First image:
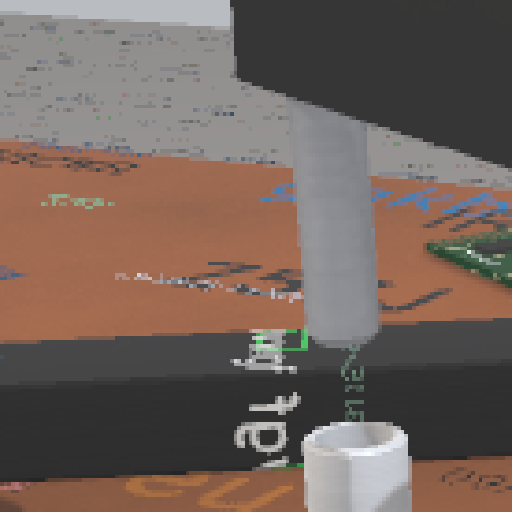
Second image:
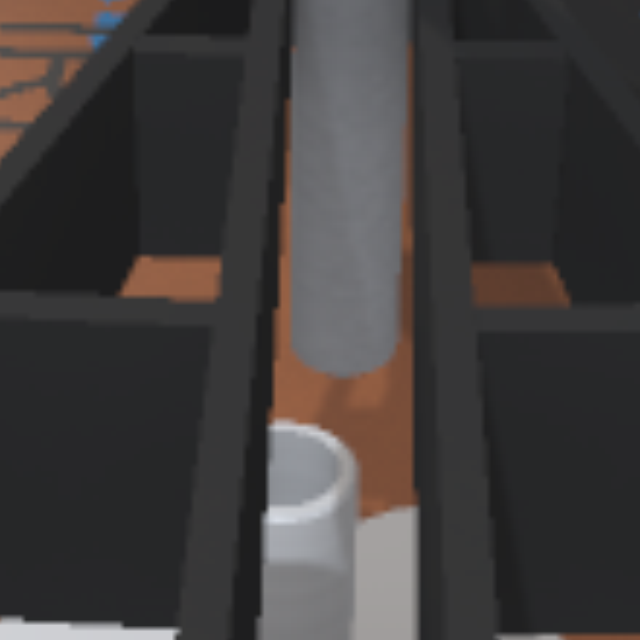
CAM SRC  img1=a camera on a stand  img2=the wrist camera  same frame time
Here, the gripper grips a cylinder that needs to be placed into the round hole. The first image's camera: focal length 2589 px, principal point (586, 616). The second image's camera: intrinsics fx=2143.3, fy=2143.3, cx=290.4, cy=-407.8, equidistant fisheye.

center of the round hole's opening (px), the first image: (355, 436)
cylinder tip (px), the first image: (344, 340)
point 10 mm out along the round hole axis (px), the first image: (349, 347)
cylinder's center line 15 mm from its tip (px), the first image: (333, 203)
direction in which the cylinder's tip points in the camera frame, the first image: [0.04, 0.93, 0.37]
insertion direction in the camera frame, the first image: [0.03, 0.93, 0.38]
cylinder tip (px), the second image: (343, 352)
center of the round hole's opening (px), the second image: (284, 468)
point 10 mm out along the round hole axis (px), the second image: (284, 374)
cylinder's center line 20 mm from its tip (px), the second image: (348, 139)
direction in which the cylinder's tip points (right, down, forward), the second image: [0.00, 0.94, 0.33]
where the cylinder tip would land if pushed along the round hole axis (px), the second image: (341, 438)
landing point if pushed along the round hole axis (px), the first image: (350, 421)
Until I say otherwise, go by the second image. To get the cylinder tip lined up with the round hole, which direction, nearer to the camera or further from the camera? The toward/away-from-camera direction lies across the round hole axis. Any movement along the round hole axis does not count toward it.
nearer
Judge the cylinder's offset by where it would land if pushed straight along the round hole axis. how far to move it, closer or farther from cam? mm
closer, 3.5 mm
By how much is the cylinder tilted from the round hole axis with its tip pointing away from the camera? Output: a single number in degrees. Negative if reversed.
-1
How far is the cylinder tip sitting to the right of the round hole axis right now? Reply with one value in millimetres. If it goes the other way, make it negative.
+4.4
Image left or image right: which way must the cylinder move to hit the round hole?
Image left
